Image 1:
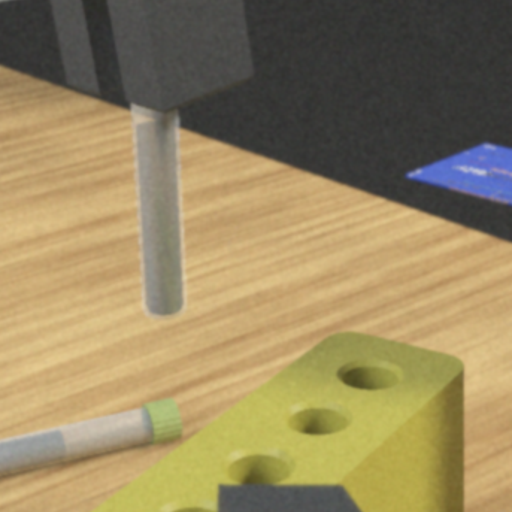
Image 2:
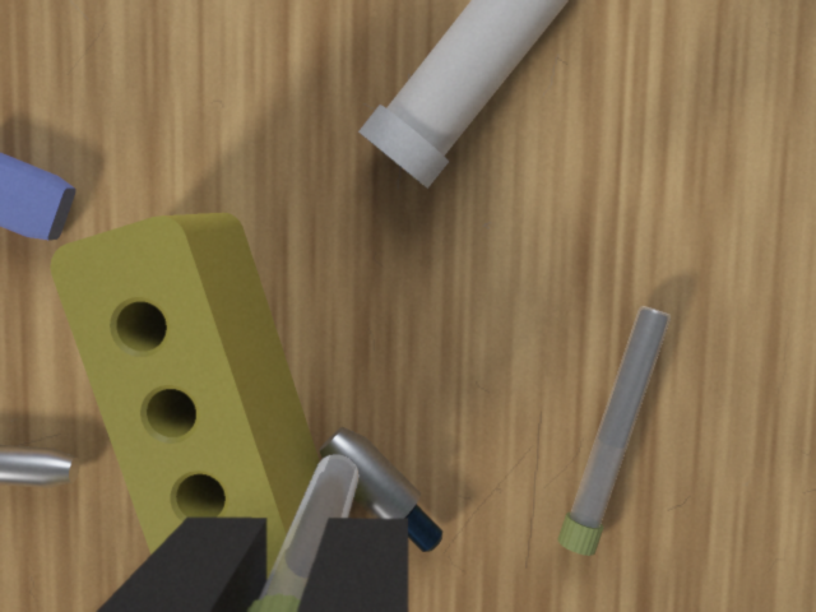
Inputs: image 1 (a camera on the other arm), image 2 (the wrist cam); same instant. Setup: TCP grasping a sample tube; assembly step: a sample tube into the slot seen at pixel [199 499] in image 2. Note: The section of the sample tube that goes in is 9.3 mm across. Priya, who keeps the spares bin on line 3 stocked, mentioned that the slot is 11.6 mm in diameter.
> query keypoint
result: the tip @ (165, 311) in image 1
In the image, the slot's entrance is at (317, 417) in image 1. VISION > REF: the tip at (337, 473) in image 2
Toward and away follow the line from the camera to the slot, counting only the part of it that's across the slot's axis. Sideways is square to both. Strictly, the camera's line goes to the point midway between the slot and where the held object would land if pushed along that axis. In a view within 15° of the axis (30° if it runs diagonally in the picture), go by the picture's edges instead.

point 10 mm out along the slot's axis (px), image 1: (315, 371)
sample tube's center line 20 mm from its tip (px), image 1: (160, 223)
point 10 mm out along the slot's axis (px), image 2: (187, 515)
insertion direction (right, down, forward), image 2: [0.02, -0.12, 0.99]
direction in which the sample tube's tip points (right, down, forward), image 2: [0.03, -0.14, 0.99]
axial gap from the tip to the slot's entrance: 15.0 mm
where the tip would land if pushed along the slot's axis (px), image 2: (344, 453)
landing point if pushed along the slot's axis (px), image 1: (169, 376)
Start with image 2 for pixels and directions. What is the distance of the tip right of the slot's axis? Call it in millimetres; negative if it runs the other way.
23.7
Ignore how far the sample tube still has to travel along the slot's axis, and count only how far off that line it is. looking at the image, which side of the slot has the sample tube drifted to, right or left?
right
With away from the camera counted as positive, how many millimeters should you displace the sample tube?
27.0 mm
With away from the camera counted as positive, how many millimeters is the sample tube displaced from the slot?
-27.0 mm
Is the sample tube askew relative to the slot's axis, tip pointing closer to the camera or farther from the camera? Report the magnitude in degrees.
1° closer
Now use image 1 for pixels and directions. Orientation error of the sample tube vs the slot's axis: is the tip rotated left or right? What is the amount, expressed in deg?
1° left
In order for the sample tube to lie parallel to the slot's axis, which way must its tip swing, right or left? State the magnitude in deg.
1° right
